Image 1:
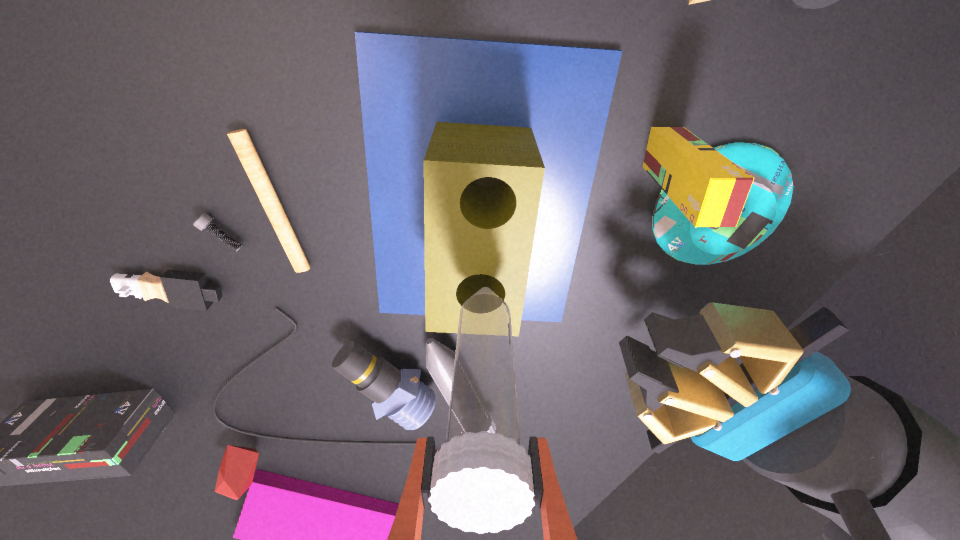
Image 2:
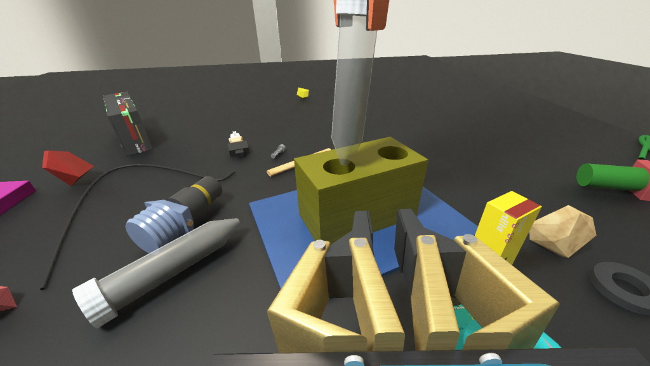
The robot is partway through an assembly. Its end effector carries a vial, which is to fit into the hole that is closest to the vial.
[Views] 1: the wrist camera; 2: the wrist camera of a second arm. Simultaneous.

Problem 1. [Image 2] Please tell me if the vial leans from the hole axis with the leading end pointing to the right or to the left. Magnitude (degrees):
left, 4°
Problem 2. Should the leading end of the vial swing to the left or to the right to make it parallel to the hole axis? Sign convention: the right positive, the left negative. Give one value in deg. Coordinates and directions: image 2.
4
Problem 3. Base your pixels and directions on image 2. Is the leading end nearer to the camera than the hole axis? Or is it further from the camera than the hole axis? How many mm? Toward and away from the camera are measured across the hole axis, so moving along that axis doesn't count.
nearer, 0.3 mm
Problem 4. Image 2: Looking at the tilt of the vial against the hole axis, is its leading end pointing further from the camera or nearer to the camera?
nearer
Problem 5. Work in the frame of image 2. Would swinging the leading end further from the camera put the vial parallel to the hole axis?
yes
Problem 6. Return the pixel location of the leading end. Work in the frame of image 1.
(485, 291)
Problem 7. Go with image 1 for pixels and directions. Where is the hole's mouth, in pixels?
(480, 294)
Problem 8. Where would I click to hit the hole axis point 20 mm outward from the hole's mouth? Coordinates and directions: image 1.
(480, 322)
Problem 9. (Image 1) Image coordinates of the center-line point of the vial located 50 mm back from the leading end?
(484, 364)
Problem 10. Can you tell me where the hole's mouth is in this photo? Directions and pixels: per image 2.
(339, 166)
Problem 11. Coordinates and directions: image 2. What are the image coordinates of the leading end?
(344, 163)
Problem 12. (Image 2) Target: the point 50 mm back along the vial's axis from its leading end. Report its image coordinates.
(351, 92)
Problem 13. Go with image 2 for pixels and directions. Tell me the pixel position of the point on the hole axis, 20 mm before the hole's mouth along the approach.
(339, 140)
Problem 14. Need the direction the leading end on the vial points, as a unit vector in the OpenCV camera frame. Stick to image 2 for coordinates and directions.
[-0.06, 0.87, 0.49]
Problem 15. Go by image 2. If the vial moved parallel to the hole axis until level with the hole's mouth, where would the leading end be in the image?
(344, 166)
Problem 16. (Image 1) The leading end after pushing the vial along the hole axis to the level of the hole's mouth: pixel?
(485, 289)
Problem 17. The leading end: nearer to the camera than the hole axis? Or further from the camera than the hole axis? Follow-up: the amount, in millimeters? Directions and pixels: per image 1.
nearer, 3.1 mm
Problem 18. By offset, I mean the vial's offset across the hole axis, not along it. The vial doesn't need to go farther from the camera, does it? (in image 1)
Yes, it does.
